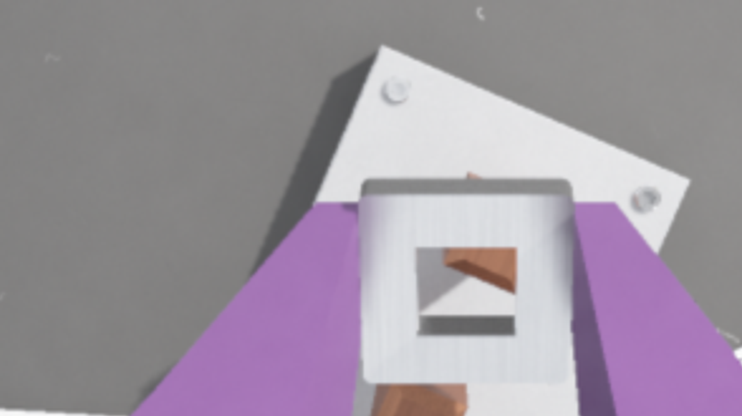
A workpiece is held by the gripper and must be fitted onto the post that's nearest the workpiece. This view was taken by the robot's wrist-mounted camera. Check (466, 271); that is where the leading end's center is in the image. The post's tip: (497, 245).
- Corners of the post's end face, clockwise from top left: (483, 211), (531, 232), (510, 279), (463, 258)
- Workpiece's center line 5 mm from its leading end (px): (466, 290)
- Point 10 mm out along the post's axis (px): (500, 253)
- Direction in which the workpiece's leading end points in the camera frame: [-0.01, -0.43, 0.90]

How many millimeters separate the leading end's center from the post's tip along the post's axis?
Unclear from nearly end-on: about 8 to 30 mm. A side view would settle it.
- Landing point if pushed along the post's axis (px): (464, 256)
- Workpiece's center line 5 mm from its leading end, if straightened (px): (467, 276)
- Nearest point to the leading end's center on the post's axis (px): (502, 259)

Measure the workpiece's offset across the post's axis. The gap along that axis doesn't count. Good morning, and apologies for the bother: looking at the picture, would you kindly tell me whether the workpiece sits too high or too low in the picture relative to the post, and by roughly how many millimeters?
Too low, by 1 mm

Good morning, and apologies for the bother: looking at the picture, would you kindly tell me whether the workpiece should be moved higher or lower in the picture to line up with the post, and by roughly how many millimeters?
Higher, by 1 mm

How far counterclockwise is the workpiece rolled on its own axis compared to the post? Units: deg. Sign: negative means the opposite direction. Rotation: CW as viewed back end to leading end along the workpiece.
24

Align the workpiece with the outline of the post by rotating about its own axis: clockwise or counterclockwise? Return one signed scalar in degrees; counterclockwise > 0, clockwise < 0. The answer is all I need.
-24

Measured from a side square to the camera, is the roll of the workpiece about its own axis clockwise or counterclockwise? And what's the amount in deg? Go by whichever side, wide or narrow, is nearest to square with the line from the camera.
0 degrees

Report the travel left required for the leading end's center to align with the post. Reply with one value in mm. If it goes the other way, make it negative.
-4

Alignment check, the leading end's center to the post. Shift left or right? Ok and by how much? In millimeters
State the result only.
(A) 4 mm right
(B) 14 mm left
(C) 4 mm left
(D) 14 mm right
A

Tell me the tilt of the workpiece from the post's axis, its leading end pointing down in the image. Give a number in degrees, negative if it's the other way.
-19

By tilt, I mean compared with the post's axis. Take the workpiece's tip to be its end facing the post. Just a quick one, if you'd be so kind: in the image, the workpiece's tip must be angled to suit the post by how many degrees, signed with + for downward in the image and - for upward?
+19°
